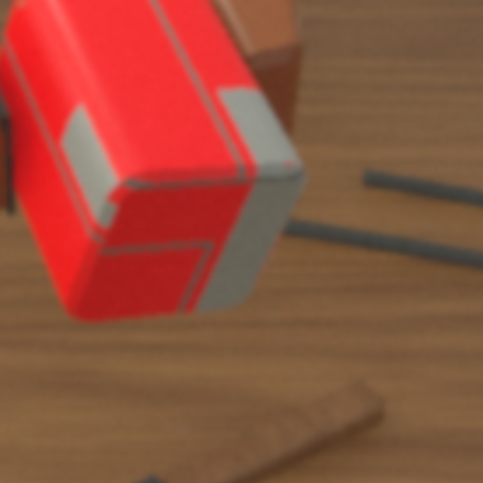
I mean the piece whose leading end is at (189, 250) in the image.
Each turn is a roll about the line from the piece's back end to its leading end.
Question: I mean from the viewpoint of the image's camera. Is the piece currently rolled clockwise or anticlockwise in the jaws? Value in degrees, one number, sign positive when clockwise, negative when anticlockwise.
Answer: 15.6
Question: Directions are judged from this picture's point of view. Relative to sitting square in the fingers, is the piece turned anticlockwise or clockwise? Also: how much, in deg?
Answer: 15.6° clockwise
